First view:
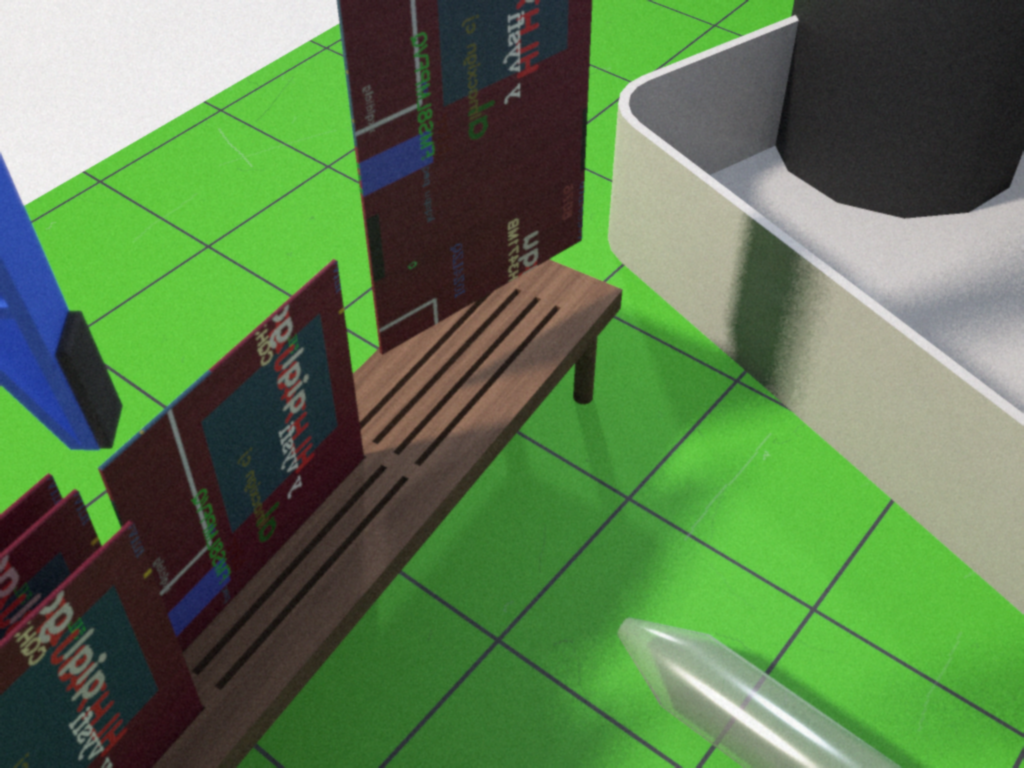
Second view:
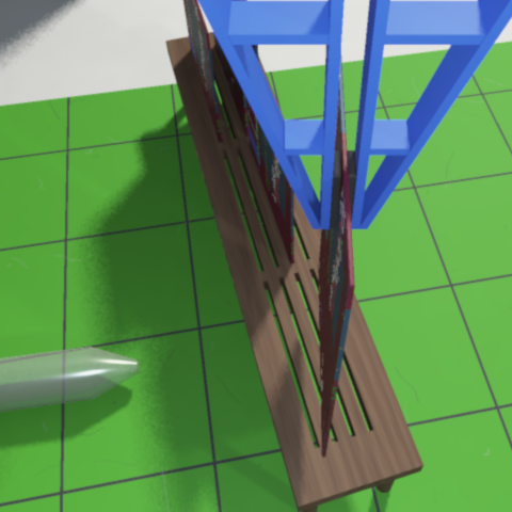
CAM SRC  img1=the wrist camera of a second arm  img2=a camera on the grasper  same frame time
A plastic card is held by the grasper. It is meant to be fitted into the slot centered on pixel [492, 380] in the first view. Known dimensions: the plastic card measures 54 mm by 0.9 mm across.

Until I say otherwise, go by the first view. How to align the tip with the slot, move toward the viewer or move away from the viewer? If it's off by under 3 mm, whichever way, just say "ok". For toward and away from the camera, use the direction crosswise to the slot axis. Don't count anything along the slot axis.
toward
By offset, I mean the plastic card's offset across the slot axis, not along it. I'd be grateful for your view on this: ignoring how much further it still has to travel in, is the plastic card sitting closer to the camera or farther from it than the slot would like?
farther
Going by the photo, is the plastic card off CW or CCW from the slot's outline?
It's off 17.1° CW.
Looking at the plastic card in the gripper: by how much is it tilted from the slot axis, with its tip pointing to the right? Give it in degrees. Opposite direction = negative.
0.6
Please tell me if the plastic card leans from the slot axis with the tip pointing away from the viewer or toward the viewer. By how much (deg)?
0.4 degrees toward
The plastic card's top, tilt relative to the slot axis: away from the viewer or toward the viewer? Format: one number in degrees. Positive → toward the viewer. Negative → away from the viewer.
-0.4
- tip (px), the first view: [485, 294]
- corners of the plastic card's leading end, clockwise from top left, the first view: [385, 350], [574, 242], [577, 244], [388, 352]
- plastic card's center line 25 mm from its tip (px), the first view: [482, 198]
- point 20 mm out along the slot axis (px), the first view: [491, 311]
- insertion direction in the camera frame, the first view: [0.00, 0.69, 0.73]
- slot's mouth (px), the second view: [289, 357]
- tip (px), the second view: [321, 356]
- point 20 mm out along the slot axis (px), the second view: [288, 327]
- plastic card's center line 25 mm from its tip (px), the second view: [326, 313]
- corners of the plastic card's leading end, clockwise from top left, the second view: [318, 275], [321, 275], [325, 451], [321, 451]
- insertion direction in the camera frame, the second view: [-0.01, 0.61, 0.79]
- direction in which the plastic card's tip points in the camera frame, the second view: [-0.02, 0.61, 0.79]
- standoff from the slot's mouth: 15 mm
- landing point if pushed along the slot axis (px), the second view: [319, 377]
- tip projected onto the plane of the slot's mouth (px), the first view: [486, 345]
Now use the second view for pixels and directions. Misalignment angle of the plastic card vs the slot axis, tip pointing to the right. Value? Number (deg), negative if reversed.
-0.7
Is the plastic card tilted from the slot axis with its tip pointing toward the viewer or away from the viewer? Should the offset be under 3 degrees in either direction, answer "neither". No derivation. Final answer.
neither
